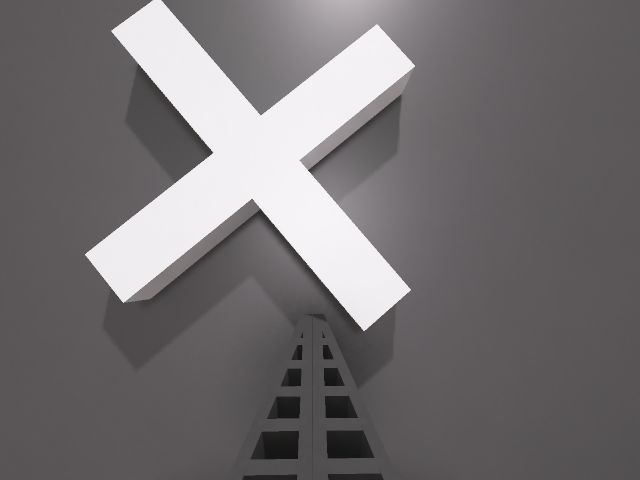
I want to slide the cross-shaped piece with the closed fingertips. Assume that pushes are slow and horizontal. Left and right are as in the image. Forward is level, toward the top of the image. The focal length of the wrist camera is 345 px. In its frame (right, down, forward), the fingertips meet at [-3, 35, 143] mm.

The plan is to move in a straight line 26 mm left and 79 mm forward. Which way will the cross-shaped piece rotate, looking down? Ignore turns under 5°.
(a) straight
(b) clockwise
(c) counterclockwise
a

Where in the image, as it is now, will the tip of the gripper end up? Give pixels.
[252, 138]

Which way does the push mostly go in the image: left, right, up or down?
up

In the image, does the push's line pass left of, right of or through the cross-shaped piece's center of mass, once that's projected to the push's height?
Through it

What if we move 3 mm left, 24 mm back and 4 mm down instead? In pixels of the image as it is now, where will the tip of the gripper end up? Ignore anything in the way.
[305, 380]

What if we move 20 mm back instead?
[312, 373]

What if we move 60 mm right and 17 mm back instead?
[458, 366]
